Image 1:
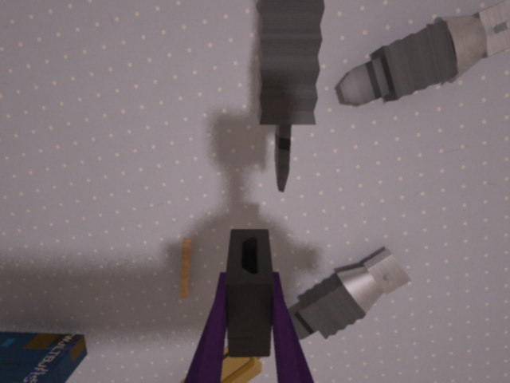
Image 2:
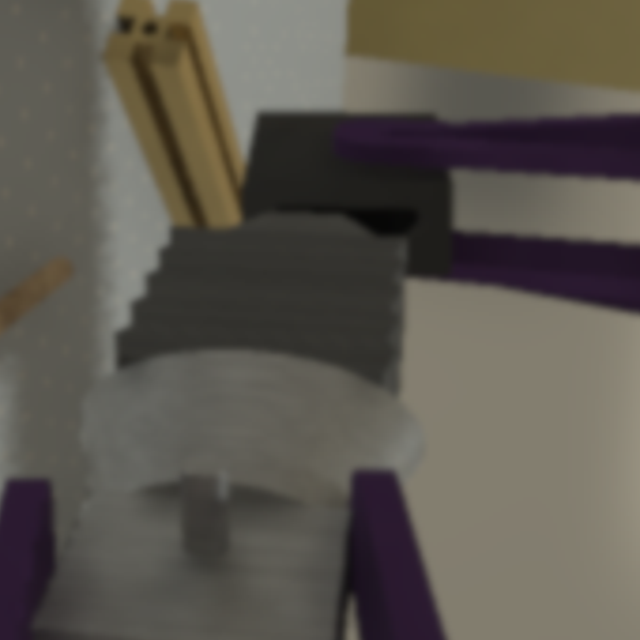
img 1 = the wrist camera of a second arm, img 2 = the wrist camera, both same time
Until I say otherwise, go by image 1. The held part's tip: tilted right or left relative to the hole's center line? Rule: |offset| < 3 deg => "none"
none
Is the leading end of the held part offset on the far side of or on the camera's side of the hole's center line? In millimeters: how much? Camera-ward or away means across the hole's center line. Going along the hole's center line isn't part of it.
6.4 mm to the far side
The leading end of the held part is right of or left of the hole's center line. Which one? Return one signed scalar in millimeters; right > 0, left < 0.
10.6
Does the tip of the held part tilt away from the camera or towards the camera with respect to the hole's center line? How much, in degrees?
4 deg towards
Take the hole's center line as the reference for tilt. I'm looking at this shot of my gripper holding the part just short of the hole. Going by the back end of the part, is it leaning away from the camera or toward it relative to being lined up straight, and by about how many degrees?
Away from the camera, 4°
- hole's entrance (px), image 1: (249, 252)
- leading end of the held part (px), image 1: (280, 187)
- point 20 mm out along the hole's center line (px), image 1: (249, 205)
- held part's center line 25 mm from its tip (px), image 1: (282, 117)
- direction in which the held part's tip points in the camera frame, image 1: [0.00, 0.94, 0.35]
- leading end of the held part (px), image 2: (306, 219)
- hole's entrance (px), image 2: (346, 227)
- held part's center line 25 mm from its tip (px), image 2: (285, 295)
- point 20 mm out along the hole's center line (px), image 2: (346, 279)
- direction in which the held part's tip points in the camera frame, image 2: [0.16, -0.27, 0.95]
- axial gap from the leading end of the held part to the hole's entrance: 24.5 mm
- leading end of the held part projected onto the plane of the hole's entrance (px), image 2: (310, 161)
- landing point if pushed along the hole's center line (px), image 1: (277, 243)
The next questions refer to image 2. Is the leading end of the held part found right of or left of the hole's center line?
left
